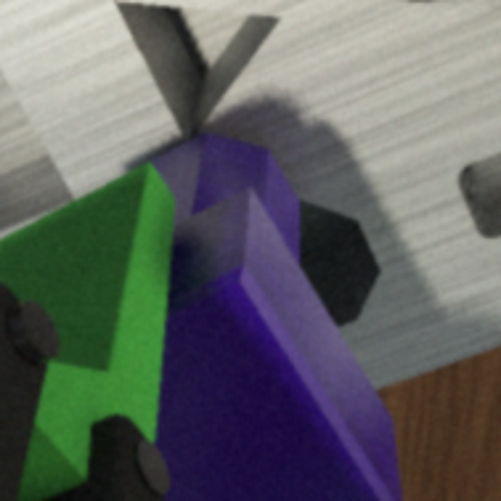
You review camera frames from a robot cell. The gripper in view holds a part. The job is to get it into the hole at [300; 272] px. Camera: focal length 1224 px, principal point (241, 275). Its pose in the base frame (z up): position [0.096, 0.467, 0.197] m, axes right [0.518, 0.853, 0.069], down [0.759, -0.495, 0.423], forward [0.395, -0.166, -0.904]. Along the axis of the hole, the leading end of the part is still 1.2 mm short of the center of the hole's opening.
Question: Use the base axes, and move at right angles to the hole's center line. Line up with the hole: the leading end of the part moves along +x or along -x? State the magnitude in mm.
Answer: 17 mm +x

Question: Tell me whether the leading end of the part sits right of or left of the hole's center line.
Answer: left

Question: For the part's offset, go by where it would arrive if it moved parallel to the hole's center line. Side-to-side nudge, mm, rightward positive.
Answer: 14 mm

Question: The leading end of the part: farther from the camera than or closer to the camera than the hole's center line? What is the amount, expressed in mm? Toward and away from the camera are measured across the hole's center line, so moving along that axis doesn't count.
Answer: 11 mm closer

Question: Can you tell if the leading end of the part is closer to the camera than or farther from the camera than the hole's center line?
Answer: closer
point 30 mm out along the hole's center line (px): (300, 373)
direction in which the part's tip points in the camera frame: [0.04, -0.47, 0.88]

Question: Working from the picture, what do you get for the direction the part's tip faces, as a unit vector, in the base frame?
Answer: [0.01, 0.12, -0.99]
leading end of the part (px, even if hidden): (217, 205)

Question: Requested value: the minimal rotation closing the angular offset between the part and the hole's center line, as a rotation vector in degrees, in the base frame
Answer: [0, 0, 0]
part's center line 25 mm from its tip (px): (207, 281)
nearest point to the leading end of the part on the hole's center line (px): (300, 275)

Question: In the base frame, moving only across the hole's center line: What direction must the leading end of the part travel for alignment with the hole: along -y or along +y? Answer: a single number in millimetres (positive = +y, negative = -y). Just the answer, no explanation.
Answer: 5

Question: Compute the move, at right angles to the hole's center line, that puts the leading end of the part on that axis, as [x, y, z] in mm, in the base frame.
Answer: [17.1, 4.9, 0.8]
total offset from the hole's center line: 18 mm
